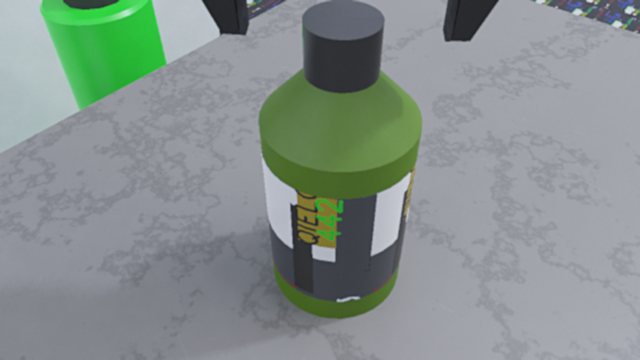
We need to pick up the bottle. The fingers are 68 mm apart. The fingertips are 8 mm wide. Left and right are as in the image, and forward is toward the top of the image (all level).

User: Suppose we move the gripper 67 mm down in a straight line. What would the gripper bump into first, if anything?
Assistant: The bottle
